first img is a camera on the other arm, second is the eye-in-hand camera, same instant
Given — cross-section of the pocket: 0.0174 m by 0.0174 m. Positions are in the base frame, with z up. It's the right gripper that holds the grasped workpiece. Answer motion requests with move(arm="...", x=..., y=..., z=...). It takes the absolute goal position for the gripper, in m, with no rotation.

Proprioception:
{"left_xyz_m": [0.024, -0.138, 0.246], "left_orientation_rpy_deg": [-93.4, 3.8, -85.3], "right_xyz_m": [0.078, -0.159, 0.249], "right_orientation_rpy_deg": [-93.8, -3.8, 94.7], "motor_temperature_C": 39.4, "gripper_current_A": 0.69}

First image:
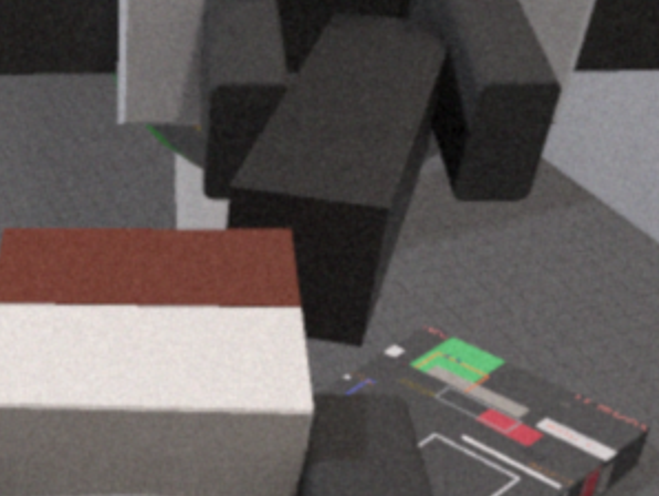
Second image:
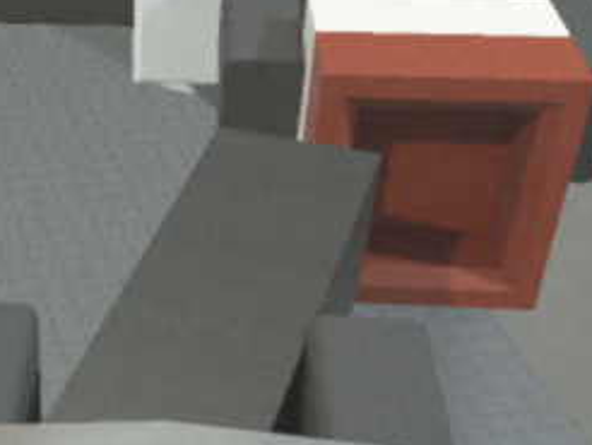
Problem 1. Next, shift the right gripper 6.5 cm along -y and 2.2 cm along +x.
move(arm="right", x=0.100, y=-0.224, z=0.249)
